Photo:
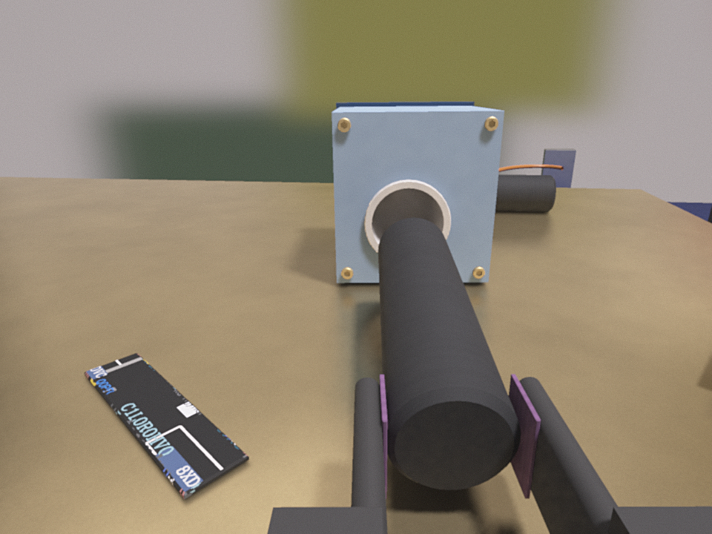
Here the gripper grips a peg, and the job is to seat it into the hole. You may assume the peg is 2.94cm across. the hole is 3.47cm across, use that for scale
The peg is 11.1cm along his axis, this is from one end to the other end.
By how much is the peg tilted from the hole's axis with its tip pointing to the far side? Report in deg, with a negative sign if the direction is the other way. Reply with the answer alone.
-4

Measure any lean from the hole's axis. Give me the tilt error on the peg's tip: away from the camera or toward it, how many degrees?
Toward the camera, 4°

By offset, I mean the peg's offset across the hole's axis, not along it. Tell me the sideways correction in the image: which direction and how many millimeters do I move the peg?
Right, 1 mm

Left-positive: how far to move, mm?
-1 mm

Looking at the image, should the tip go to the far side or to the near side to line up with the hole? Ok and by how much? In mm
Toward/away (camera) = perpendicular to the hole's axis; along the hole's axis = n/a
4 mm to the near side

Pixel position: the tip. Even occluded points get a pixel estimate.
(412, 248)

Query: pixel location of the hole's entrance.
(407, 224)

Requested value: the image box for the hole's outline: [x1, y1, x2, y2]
[372, 188, 443, 257]

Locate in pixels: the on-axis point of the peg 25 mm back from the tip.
(417, 273)

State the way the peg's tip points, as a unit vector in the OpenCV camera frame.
[0.02, -0.41, 0.91]

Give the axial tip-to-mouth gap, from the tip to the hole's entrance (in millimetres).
26

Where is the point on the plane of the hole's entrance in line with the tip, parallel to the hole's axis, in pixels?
(407, 231)

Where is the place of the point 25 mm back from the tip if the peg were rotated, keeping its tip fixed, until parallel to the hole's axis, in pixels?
(418, 269)
